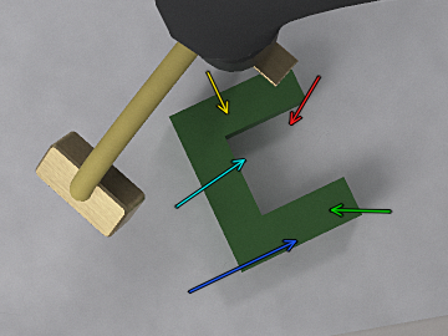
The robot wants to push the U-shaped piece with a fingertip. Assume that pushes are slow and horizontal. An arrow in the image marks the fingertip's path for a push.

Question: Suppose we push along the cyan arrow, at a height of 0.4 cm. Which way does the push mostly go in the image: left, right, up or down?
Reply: right

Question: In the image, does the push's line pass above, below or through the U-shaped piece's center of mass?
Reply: Above it

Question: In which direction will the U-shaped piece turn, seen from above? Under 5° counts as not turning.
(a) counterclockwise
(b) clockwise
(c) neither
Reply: b
